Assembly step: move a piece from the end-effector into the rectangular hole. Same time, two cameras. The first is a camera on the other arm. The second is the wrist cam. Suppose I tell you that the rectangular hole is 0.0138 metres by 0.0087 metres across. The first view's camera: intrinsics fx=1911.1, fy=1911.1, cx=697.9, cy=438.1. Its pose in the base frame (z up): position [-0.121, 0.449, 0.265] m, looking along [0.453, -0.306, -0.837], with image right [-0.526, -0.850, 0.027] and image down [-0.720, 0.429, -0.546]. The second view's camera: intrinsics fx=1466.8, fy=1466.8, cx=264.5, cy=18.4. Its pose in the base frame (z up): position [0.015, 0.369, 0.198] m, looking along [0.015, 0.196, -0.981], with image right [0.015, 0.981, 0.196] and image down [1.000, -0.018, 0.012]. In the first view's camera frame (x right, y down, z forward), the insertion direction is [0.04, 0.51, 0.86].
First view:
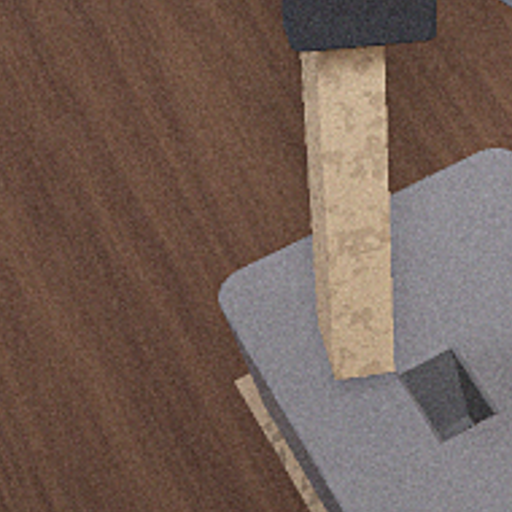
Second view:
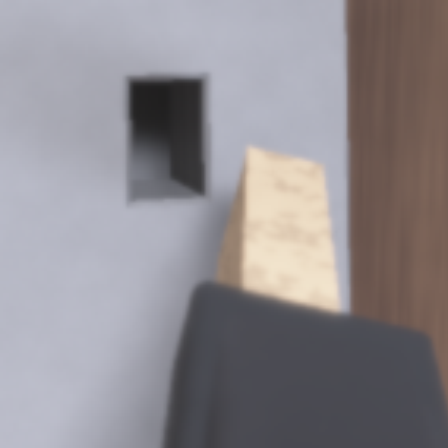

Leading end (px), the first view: x=355, y=346
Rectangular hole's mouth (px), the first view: x=446, y=391
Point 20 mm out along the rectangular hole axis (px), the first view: x=424, y=314
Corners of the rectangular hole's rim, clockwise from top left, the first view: x=398, y=372, x=450, y=345, x=494, y=411, x=442, y=438
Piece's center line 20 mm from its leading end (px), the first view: x=350, y=231
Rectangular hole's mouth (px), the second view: x=168, y=140
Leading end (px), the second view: x=269, y=212
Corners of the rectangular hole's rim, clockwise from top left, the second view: x=130, y=81, x=204, y=79, x=206, y=198, x=132, y=202
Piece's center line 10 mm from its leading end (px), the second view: x=270, y=246
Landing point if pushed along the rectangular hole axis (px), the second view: x=246, y=200
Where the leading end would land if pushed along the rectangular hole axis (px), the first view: x=368, y=384
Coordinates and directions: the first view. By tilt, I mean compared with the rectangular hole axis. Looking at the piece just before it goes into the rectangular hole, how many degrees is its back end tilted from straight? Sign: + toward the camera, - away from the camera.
-16°
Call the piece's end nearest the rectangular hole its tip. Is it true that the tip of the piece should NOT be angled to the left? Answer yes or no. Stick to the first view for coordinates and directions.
yes
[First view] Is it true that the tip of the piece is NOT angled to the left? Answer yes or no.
no
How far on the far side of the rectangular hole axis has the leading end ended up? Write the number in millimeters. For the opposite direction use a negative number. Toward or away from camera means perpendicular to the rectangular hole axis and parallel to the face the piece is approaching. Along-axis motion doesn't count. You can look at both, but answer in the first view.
5.2
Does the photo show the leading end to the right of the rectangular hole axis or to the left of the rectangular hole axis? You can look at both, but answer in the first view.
Left
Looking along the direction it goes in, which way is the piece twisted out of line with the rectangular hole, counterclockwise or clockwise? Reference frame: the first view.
It's twisted 13° clockwise out of line.
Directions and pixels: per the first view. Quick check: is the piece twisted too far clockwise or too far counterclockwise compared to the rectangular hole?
clockwise
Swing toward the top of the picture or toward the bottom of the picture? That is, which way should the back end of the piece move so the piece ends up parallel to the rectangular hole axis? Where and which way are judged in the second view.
Up
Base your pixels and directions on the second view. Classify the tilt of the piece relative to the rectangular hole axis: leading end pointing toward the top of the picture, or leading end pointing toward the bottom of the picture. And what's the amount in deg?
13° up
